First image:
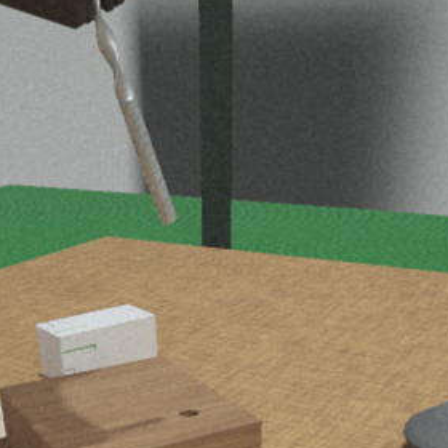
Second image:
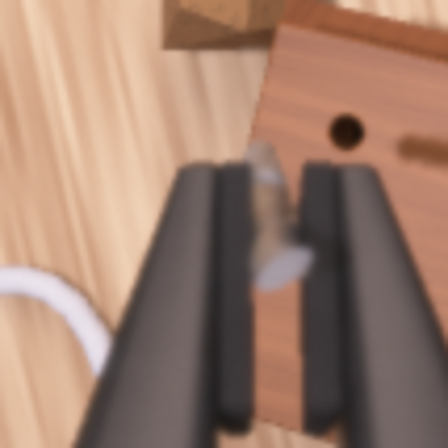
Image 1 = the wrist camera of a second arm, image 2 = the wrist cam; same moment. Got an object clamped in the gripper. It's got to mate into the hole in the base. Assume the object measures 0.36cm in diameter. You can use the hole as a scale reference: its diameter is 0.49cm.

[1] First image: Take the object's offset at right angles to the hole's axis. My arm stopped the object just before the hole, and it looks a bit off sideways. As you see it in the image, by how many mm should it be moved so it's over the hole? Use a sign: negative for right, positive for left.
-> -3.2 mm
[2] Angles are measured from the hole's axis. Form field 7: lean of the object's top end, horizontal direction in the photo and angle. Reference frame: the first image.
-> Left, 17.9°
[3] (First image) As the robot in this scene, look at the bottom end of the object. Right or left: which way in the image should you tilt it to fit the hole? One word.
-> left
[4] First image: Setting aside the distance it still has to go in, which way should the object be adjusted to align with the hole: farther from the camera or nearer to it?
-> Nearer
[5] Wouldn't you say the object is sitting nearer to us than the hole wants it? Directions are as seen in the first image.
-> No
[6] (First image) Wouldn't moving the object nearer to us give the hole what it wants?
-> Yes
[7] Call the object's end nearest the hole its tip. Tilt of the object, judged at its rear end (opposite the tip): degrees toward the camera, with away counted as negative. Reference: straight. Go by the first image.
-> 8.3°
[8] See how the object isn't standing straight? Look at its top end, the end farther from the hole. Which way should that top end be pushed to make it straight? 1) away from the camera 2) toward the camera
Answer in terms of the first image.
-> 1
